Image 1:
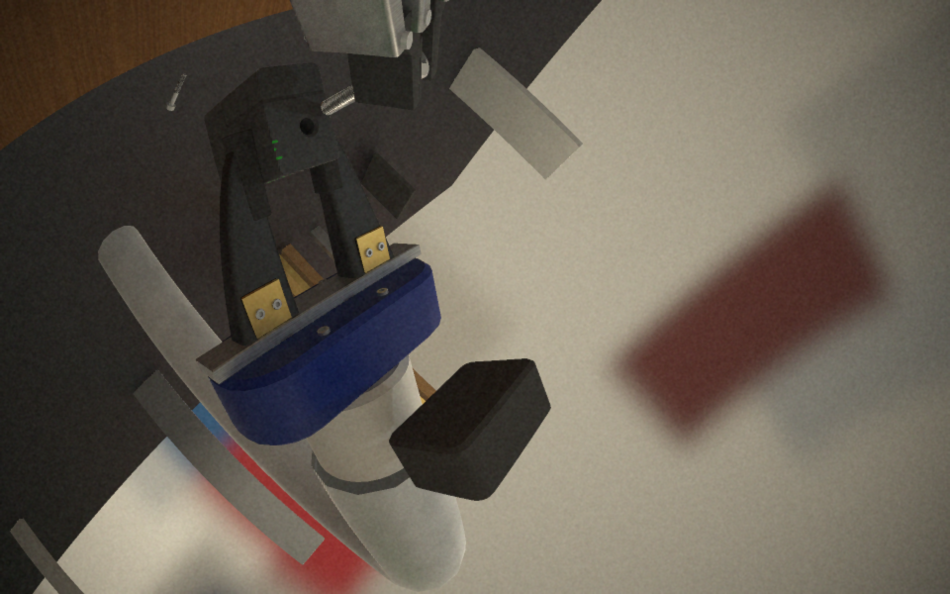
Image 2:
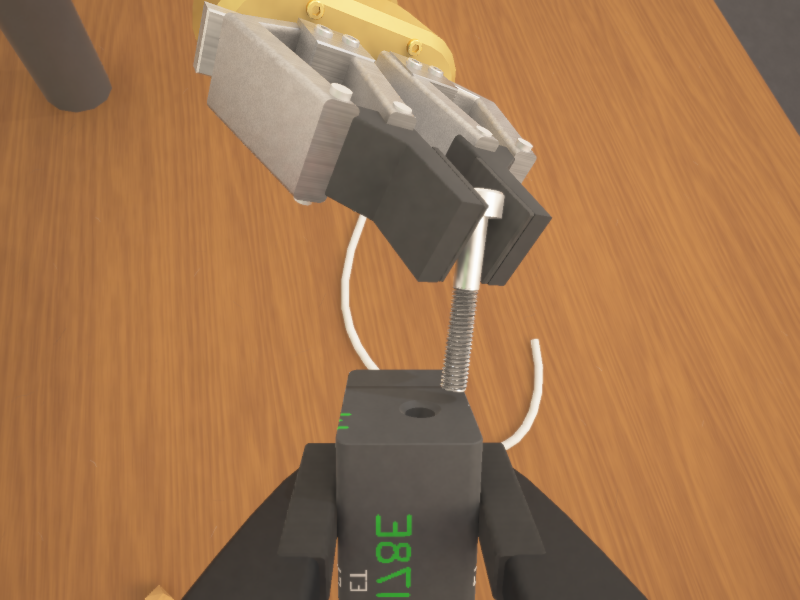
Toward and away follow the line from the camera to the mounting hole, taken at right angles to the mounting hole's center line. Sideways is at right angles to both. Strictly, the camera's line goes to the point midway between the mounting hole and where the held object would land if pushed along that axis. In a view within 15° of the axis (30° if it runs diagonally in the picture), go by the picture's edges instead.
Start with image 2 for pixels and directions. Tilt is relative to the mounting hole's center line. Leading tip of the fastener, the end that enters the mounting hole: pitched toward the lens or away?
Toward the lens

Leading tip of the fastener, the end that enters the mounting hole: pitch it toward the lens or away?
Away

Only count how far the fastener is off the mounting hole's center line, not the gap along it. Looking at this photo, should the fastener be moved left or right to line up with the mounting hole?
It should be moved left.

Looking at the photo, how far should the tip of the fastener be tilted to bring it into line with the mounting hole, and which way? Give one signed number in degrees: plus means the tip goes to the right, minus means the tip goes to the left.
5°

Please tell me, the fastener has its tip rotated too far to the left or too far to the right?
Too far to the left.

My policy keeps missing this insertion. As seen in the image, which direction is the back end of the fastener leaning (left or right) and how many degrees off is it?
Right, 5 degrees

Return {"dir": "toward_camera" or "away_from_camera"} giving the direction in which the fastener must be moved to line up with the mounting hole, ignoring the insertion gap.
{"dir": "toward_camera"}

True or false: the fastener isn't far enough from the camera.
False
